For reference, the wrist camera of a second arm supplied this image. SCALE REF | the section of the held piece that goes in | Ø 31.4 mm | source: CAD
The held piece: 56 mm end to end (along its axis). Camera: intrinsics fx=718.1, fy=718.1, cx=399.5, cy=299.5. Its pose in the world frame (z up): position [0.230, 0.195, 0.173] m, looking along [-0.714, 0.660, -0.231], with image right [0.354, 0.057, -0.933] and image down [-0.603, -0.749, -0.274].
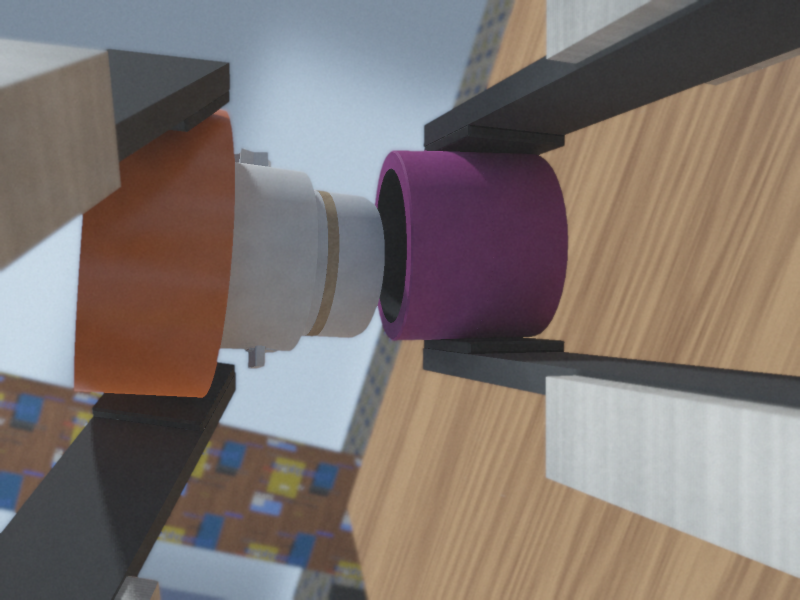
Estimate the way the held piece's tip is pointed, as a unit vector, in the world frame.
[0.02, 0.25, -0.97]

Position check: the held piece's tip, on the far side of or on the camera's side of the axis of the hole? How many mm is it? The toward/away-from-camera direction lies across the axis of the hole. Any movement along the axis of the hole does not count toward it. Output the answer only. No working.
Far side, 5.8 mm

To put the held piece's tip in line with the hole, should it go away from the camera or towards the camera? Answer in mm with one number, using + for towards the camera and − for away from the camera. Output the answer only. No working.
+5.8

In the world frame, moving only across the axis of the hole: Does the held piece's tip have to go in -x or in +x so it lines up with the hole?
+x

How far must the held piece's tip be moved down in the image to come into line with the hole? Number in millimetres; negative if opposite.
-4.7

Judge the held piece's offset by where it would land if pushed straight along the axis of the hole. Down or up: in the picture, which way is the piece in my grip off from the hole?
down

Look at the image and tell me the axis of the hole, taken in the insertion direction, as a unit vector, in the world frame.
[0.20, 0.21, -0.96]

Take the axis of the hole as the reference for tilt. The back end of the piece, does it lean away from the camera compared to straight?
No

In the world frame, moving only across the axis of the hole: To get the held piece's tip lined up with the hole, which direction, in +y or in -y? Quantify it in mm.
-y, 0.6 mm

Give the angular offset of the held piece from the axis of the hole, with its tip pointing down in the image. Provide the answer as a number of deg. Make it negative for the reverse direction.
+5.3

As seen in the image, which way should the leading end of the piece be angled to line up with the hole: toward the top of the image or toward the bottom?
top

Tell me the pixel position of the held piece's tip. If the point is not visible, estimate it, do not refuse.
(360, 267)

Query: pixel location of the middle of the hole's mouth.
(389, 246)

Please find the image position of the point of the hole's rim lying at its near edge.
(406, 245)

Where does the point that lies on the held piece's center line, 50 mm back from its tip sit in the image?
(118, 246)

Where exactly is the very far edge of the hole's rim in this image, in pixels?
(375, 247)

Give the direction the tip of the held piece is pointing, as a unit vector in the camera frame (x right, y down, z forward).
[0.92, 0.07, 0.38]

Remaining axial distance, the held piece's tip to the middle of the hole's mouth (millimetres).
5.4 mm

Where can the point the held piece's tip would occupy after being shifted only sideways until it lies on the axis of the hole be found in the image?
(364, 246)

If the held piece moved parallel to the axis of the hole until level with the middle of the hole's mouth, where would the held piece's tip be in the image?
(384, 267)
